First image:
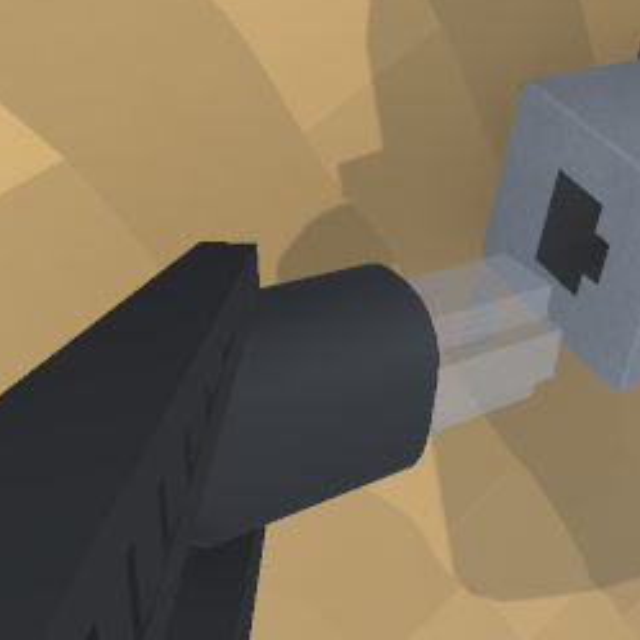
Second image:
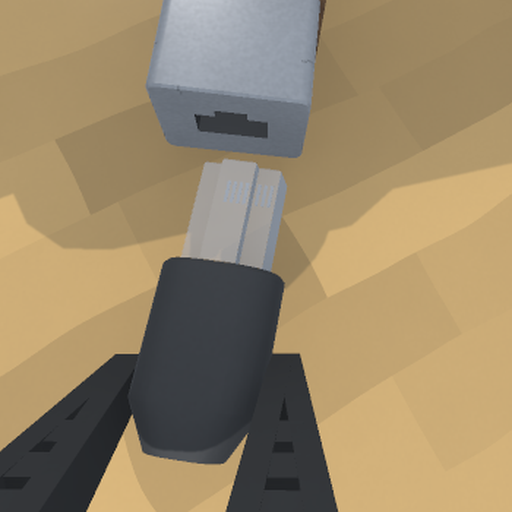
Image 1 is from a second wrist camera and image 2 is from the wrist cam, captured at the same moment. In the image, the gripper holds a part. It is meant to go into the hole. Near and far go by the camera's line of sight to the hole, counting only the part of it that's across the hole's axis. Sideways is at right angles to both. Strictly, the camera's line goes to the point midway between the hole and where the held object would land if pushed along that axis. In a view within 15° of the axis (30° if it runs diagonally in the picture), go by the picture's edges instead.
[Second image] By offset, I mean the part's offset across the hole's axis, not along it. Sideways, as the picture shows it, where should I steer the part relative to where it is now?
Further left

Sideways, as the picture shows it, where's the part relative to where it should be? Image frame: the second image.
Too far right

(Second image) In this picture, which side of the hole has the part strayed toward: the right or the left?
It has strayed toward the right.

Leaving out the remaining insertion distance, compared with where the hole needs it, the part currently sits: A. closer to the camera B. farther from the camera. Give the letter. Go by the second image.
A

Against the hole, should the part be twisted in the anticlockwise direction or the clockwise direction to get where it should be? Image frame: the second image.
clockwise

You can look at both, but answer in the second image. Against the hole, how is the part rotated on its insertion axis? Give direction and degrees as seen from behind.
Anticlockwise 10.4°

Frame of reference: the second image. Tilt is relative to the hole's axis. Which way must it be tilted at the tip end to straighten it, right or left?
left

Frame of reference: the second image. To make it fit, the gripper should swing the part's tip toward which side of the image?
Left
